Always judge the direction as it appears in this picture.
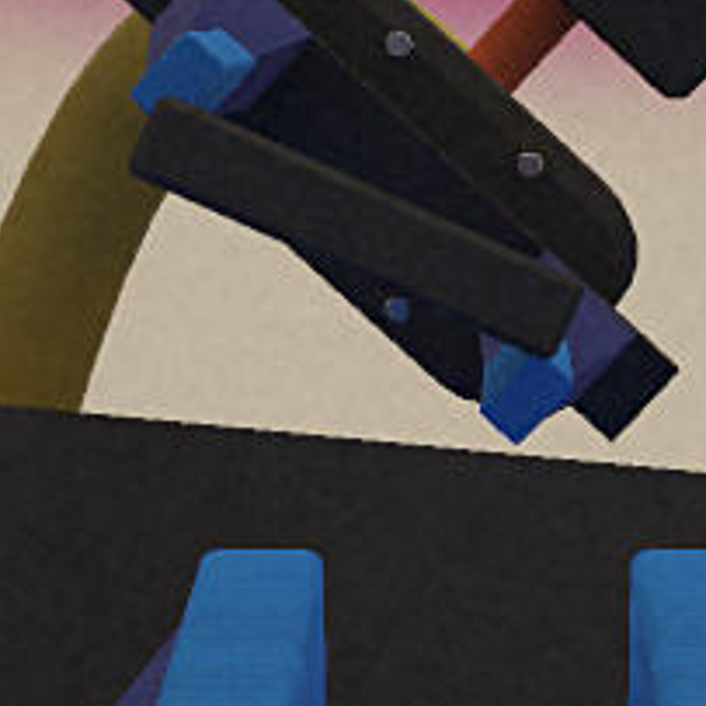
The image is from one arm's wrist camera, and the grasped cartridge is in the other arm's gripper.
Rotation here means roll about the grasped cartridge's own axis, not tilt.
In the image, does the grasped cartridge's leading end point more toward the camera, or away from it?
Toward
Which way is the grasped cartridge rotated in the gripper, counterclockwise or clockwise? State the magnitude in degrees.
18° counterclockwise
